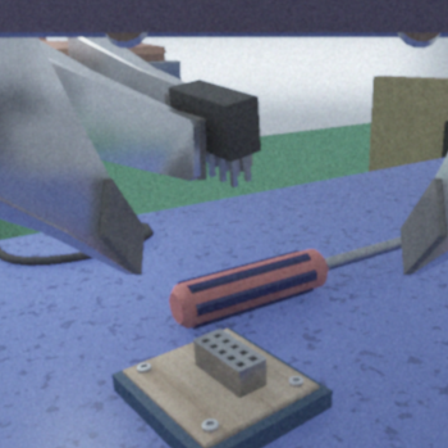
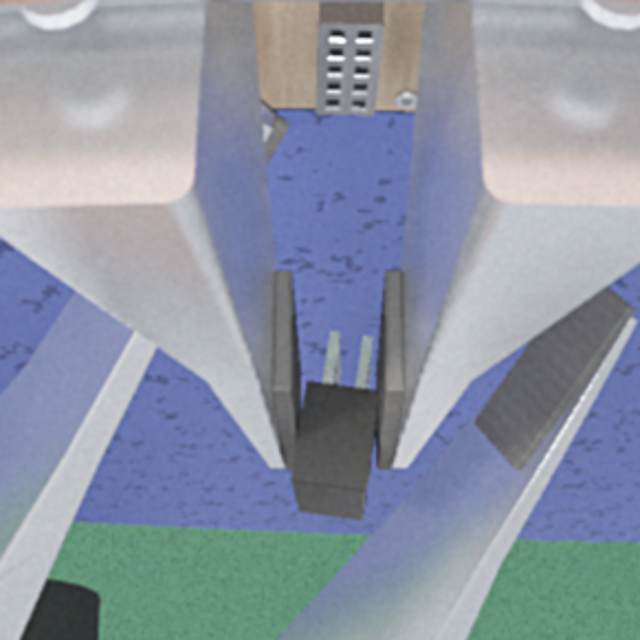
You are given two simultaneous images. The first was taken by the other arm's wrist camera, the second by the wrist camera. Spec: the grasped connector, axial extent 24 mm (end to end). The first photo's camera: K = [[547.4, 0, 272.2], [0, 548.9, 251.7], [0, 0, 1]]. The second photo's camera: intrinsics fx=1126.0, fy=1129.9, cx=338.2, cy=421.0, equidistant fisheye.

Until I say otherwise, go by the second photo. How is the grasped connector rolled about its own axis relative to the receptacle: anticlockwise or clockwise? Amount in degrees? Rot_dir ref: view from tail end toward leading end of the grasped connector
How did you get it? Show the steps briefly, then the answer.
Across its leading end, its midline runs from (331, 353) to (371, 358)
Matched to the receptacle, that would run from (331, 352) to (371, 358)
So it's rolled about 2° anticlockwise
Final answer: 2° anticlockwise
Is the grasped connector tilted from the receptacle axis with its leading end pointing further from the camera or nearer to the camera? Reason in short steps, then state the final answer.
If it were straight, the grasped connector would be seen about 64° from end-on
It's seen about 72° from end-on
Its tail end leans 72 - 64 = 8° further from the camera, so its leading end points nearer to the camera
Final answer: Nearer
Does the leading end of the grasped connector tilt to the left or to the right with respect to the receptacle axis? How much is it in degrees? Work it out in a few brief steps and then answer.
Leading end at (351, 355)
20 mm back along its center line: (333, 475)
If it were straight, that would be at (352, 471)
The difference has a component of 19.3 px to the left
At about 6.35 px/mm, that's 19.3 / 6.35 = 3.0 mm
Its tail end leans asin(3.0 / 20) = 9° that way, so its leading end points to the right
Final answer: 9° right
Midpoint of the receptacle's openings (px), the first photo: (228, 348)
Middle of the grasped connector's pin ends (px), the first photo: (219, 173)
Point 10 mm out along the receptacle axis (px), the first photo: (227, 322)
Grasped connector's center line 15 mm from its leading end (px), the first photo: (214, 124)
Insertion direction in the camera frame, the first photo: [0.02, 0.94, 0.35]
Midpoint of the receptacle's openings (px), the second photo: (348, 71)
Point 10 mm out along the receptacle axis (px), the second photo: (349, 112)
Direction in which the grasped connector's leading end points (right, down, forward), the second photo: [0.15, -0.96, 0.25]
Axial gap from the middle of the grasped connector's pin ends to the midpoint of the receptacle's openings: 59.9 mm
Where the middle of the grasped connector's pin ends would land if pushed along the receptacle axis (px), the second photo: (348, 71)
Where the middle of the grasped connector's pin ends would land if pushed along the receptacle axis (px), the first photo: (228, 348)
